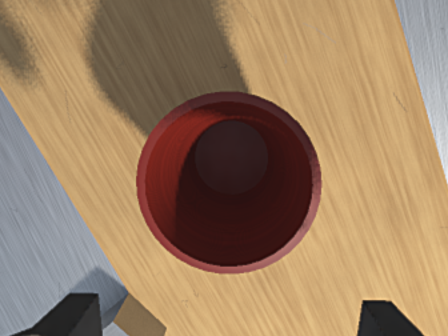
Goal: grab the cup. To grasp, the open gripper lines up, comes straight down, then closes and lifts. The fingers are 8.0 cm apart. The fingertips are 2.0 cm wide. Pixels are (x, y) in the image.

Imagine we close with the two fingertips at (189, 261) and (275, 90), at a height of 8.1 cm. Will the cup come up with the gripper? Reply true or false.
true
